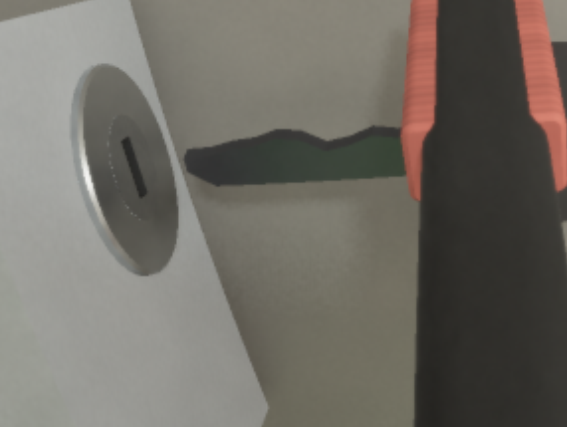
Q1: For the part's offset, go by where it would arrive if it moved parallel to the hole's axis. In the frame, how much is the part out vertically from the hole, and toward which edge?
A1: 0.7 mm, toward the bottom edge
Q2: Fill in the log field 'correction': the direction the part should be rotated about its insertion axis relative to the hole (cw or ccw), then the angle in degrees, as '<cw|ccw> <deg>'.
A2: cw 21.2
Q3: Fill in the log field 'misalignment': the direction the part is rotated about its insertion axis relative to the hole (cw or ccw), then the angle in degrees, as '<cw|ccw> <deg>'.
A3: ccw 21.2
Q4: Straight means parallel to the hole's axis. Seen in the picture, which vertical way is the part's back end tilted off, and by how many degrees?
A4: Down, 10.6°
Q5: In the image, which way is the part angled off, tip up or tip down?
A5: Tip up
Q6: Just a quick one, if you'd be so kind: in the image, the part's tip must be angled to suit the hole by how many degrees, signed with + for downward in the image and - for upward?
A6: +10.6°
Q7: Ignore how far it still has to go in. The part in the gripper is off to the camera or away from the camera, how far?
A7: Away from the camera, 4.0 mm.
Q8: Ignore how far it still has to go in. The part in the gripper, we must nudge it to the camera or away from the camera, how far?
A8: To the camera, 4.0 mm.
